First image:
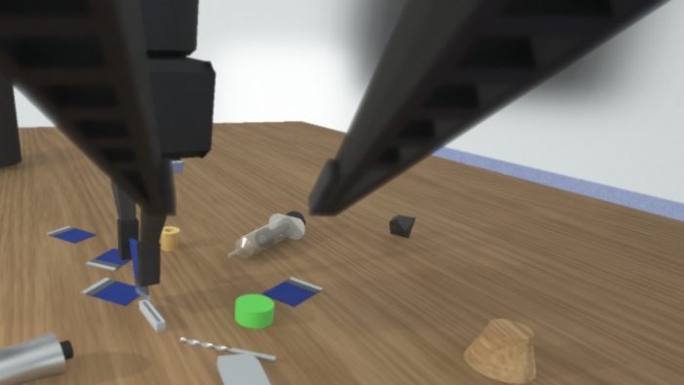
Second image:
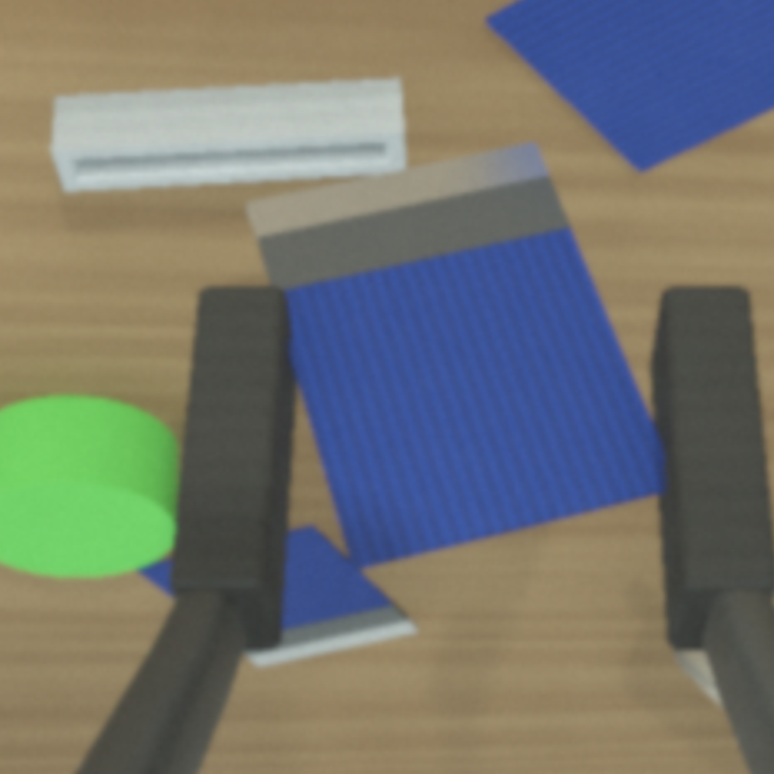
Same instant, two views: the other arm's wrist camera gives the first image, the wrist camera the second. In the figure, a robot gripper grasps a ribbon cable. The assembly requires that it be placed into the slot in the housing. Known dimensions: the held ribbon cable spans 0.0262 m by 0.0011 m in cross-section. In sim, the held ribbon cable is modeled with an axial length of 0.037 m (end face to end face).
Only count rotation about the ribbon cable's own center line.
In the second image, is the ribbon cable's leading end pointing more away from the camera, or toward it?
Away

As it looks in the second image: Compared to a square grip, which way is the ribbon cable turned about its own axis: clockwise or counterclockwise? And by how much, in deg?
Clockwise, 2°
